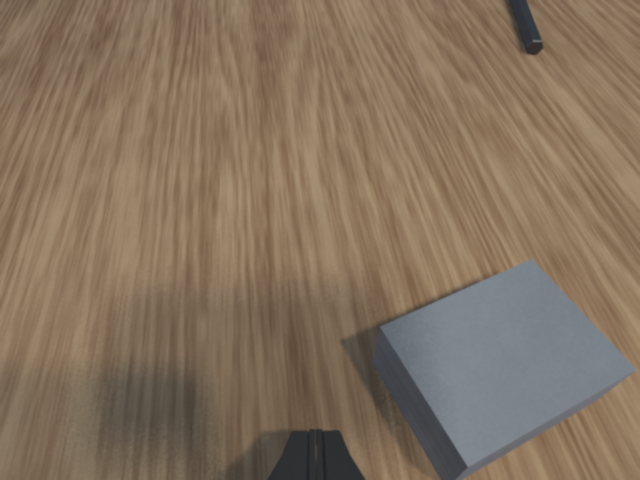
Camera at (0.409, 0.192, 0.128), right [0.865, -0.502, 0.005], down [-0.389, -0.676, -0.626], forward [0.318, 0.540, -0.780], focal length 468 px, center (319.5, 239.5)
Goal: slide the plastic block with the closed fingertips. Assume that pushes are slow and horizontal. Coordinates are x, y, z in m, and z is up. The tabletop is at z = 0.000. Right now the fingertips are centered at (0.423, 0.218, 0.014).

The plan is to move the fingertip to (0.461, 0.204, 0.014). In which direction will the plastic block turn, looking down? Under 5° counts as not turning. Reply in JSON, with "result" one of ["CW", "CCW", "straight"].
{"result": "CCW"}

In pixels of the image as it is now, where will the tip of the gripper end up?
(482, 421)

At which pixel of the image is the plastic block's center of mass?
(491, 365)

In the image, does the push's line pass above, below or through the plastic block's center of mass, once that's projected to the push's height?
Below it
